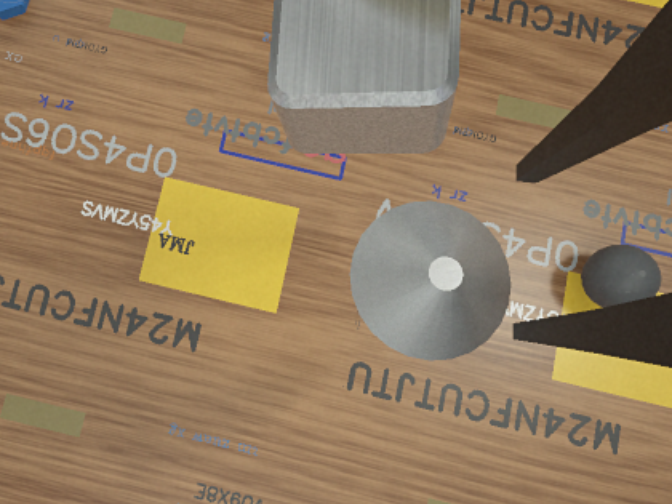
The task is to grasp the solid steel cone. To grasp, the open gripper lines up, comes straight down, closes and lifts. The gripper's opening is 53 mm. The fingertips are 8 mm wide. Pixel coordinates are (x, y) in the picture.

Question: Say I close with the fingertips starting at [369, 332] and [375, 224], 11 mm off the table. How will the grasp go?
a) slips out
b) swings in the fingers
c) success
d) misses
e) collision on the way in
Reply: d
